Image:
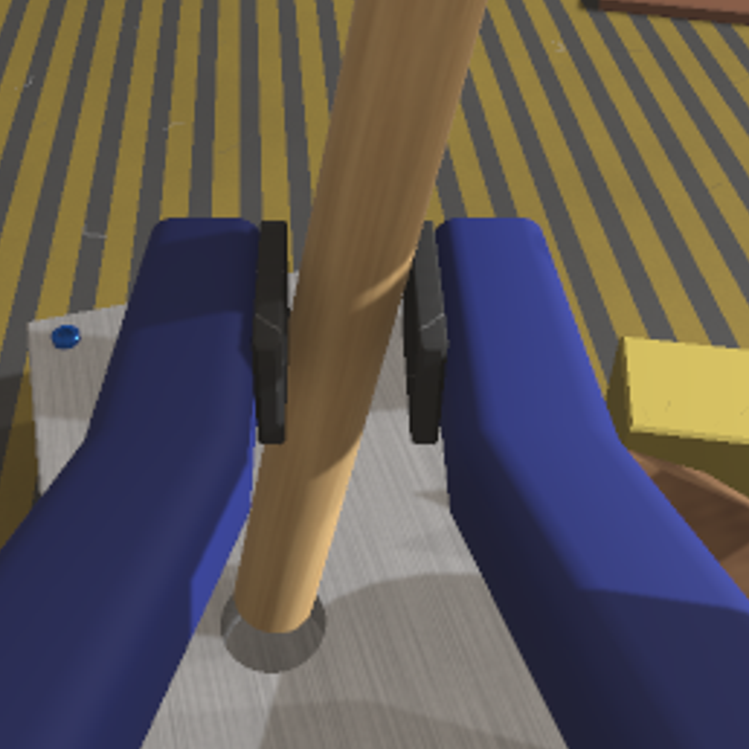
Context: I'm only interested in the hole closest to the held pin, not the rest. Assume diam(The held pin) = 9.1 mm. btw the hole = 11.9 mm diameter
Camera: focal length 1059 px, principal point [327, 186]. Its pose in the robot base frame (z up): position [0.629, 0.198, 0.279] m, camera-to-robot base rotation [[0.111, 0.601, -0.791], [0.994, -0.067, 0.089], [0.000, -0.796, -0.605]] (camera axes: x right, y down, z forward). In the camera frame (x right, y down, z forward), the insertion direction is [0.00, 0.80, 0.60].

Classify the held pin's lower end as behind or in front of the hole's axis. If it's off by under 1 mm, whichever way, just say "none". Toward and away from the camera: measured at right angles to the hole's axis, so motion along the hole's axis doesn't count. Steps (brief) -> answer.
Tip at [273, 595], hole at [273, 621]
Gap along the axis ≈ 1.8 mm
Pushed straight in, it lands at [274, 604]
Its miss has a component of 17.5 px away from the viewer
Scale that way ≈ 8.15 px/mm
Offset = 17.5 / 8.15 = 2.1 mm
=> Behind

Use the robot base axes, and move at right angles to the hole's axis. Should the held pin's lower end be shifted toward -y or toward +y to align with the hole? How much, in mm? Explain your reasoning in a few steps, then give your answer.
Move to the right ≈ -0.2 mm, along [0.02, 1.00, 0.00]
Move away from the viewer ≈ -2.2 mm, along [-1.00, 0.02, 0.00]
y: -0.2 × 1.0 + -2.2 × 0.02 = -0.2 mm
=> 0.2 mm -y

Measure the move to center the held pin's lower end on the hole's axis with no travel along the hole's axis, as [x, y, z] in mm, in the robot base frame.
[2.1, -0.3, 0.0]

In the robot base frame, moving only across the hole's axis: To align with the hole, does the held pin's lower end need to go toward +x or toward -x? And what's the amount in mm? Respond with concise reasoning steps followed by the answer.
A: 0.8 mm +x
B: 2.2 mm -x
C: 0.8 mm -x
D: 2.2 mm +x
Move to the right ≈ -0.2 mm, along [0.02, 1.00, 0.00]
Move away from the viewer ≈ -2.2 mm, along [-1.00, 0.02, 0.00]
x: -0.2 × 0.02 + -2.2 × -1.0 = 2.2 mm
=> D

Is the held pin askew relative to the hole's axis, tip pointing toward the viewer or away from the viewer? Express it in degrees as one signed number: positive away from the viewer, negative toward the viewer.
1

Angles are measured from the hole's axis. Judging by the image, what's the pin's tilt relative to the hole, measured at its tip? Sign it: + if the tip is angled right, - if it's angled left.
-10°

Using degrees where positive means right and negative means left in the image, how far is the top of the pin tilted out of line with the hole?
10°

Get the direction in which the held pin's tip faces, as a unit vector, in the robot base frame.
[-0.02, -0.16, -0.99]

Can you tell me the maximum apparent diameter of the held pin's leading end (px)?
80

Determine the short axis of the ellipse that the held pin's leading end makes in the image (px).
72

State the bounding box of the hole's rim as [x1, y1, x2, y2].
[220, 574, 325, 672]

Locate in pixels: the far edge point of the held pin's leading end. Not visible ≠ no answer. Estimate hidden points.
[271, 559]

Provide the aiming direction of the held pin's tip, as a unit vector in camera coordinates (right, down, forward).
[-0.17, 0.78, 0.60]

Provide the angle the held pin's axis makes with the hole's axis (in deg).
10
